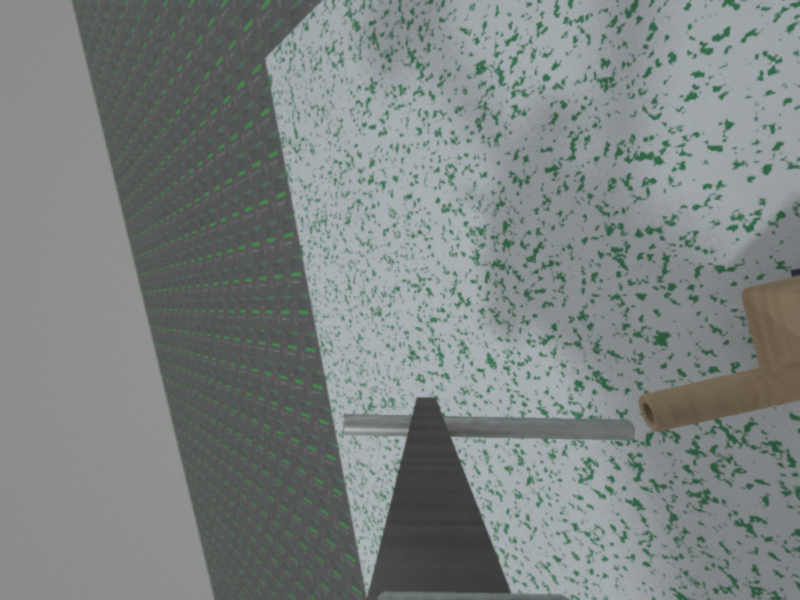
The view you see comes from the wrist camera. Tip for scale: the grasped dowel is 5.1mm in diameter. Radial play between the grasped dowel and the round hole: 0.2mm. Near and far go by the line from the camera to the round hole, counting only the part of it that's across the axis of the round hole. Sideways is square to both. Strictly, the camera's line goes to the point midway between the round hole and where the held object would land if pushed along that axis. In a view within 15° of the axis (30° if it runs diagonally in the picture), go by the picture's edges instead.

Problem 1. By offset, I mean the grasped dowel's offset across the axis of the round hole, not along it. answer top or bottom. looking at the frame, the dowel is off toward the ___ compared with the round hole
bottom
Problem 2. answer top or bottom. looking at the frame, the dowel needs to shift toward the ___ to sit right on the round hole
top
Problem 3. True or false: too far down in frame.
True
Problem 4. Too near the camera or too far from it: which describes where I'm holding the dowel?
Too near the camera.
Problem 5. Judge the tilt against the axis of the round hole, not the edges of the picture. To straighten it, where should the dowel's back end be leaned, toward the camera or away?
It should be leaned away from the camera.
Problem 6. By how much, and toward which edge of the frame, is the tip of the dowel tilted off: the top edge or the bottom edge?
13° toward the bottom edge
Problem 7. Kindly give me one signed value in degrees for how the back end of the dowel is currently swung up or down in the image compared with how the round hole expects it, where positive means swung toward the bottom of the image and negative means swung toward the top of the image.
-13°
